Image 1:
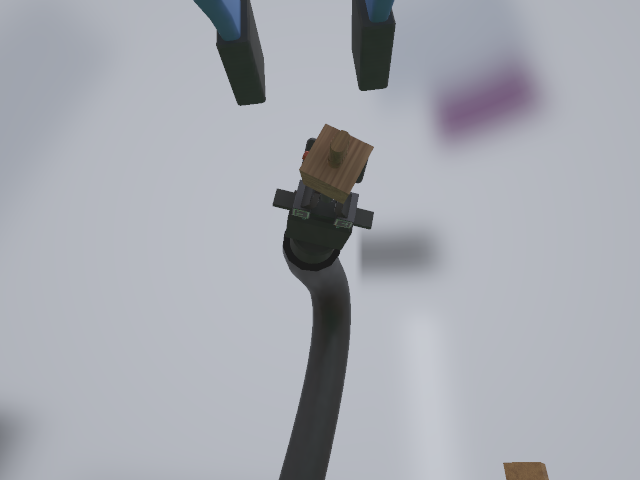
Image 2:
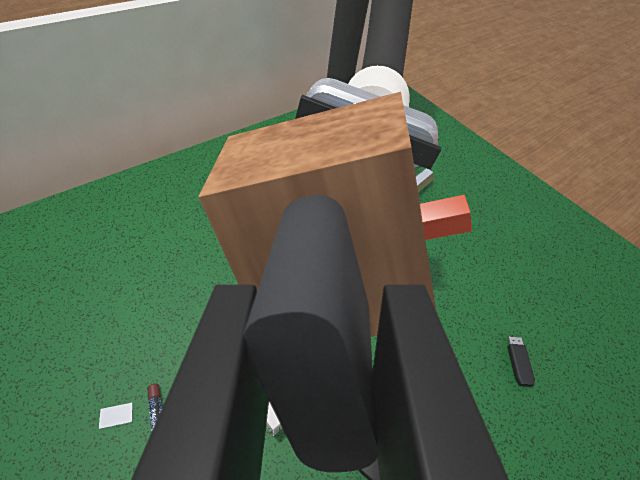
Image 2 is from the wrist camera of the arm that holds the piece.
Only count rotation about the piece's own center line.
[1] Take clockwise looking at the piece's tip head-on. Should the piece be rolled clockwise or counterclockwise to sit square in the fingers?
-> counterclockwise
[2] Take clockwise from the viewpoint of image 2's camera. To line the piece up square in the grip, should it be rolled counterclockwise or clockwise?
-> clockwise
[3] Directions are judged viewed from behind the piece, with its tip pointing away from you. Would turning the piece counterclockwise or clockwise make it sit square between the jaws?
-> clockwise
